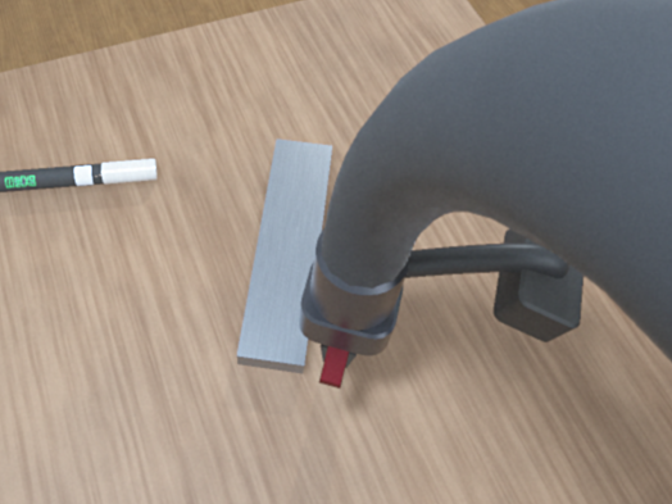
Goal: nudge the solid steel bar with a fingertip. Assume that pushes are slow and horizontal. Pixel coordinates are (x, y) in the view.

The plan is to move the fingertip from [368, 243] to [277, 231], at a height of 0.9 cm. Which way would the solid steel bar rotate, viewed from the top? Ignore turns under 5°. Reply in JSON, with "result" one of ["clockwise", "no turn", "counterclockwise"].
{"result": "counterclockwise"}

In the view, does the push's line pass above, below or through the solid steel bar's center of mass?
Above it

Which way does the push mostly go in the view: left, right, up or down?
left
